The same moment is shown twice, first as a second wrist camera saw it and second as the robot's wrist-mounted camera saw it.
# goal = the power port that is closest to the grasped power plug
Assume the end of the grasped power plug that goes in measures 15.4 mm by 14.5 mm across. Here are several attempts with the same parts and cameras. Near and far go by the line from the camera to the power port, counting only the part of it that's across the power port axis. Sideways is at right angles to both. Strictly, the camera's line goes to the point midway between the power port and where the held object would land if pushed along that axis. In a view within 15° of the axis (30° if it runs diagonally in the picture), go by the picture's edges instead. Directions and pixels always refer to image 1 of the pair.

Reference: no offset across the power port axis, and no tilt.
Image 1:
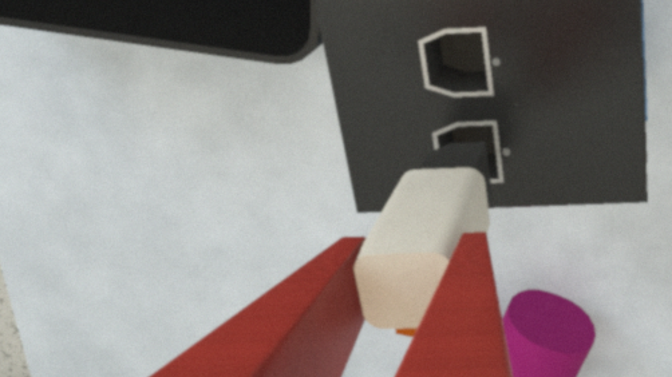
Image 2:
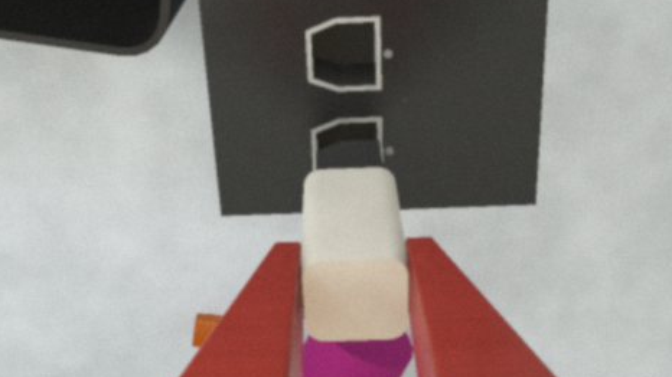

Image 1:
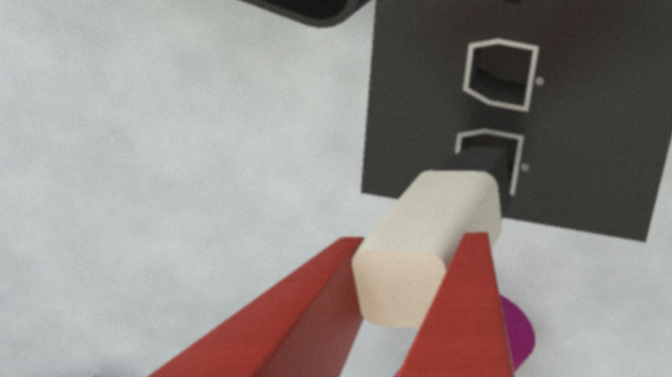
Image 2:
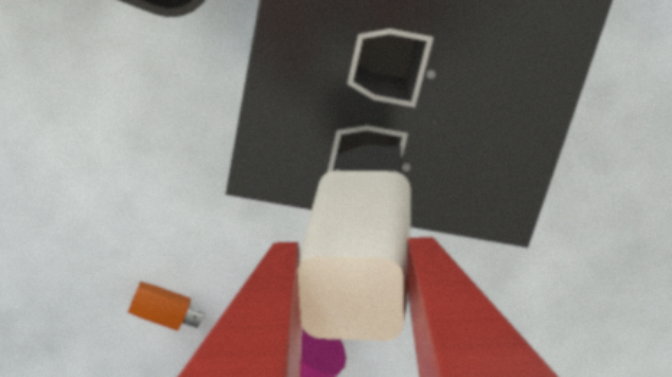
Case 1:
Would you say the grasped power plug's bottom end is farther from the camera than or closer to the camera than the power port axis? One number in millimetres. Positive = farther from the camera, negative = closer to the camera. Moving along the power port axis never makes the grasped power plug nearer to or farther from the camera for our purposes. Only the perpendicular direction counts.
-1.7
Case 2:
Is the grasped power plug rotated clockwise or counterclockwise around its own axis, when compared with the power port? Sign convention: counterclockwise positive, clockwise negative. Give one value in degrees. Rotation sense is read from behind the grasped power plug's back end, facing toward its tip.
+14
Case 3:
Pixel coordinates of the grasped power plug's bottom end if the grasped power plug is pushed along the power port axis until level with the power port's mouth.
[488, 154]
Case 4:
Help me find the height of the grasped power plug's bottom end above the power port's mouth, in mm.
11.6 mm

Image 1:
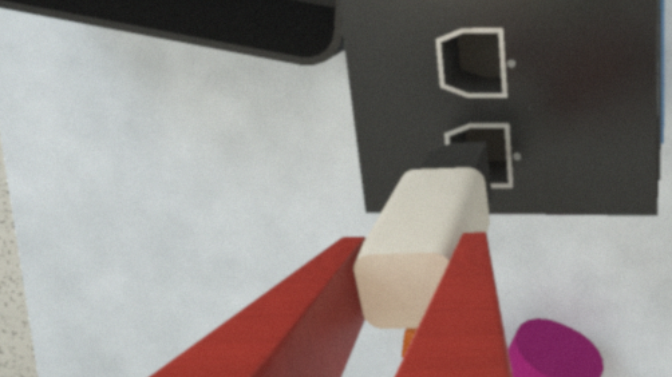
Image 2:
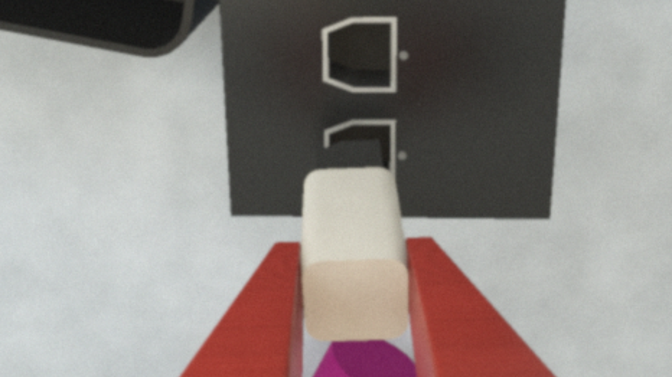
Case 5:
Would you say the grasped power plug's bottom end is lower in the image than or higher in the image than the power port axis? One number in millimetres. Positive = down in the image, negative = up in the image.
+0.3
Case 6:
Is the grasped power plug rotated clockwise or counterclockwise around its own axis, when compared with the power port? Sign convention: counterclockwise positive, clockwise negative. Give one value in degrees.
+2
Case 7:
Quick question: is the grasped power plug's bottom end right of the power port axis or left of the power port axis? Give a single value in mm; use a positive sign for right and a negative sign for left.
-2.5
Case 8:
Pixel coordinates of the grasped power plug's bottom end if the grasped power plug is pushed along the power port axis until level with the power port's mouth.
[469, 157]
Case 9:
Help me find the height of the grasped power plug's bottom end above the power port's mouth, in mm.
9.1 mm

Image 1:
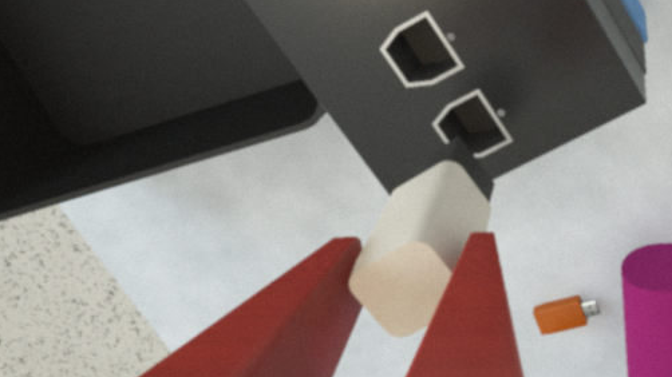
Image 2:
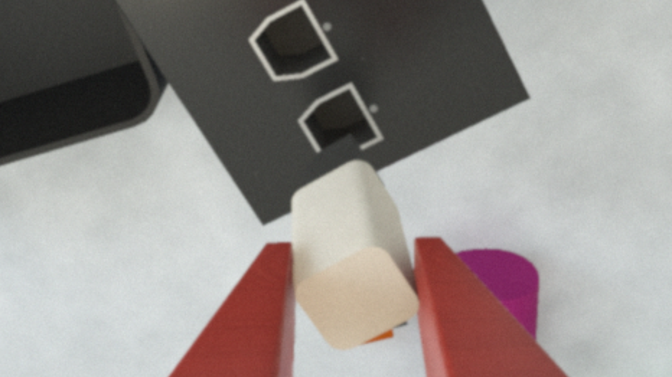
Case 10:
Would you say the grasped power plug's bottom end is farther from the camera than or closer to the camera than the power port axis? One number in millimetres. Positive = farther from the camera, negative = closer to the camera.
+1.4
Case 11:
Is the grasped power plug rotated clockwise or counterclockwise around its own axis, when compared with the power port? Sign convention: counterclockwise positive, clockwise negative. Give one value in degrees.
+2
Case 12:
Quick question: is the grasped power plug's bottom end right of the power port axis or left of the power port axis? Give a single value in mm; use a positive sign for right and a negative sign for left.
+0.9
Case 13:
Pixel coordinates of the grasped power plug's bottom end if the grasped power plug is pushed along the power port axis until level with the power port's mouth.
[471, 134]
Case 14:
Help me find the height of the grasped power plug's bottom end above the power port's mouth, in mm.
23.7 mm
